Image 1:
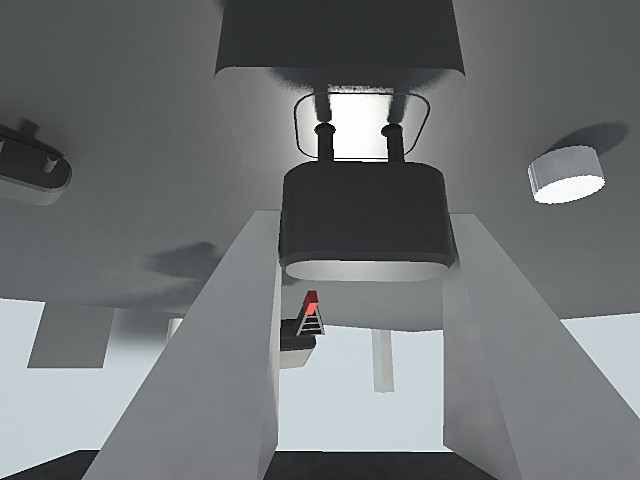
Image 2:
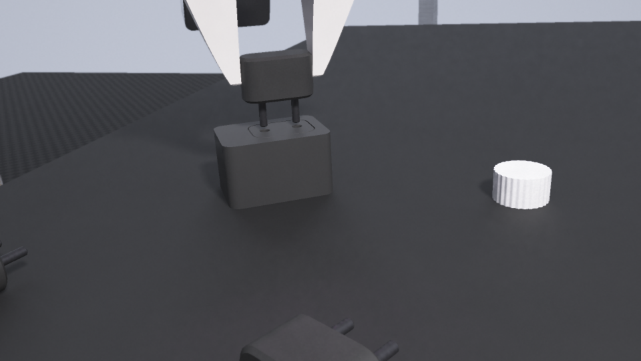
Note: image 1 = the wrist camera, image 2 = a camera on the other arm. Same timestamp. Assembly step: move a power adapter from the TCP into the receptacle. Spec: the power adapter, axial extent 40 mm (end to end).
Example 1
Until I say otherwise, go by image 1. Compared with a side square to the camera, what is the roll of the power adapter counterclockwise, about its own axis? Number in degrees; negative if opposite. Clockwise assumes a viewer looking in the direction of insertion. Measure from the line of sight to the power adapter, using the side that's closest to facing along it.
-8.8

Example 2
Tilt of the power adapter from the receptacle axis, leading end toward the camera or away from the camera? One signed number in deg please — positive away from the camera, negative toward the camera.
0.0
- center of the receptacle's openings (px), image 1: (358, 130)
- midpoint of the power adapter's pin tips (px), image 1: (359, 131)
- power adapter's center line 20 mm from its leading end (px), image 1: (362, 196)
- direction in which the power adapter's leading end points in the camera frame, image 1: [0.01, -0.94, 0.34]
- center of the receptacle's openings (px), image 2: (281, 128)
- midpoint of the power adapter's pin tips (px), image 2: (280, 124)
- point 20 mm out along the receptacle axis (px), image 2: (278, 93)
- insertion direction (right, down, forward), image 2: [0.05, 0.93, 0.36]
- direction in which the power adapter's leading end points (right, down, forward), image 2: [0.05, 0.93, 0.36]
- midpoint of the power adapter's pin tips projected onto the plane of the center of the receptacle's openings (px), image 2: (280, 127)
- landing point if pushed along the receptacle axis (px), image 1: (359, 125)
